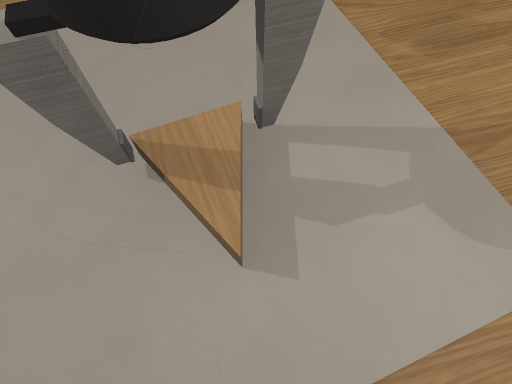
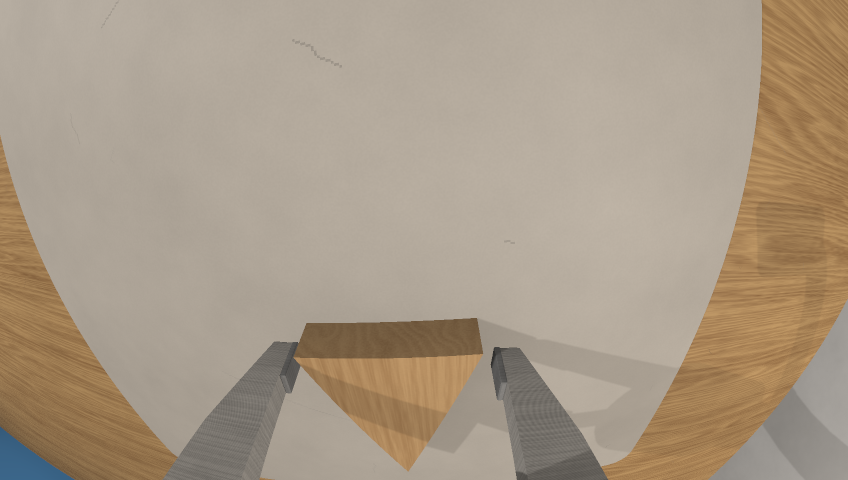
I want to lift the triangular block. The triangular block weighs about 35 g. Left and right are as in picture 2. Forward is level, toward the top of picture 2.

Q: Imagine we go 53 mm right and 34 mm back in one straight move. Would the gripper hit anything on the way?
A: Yes
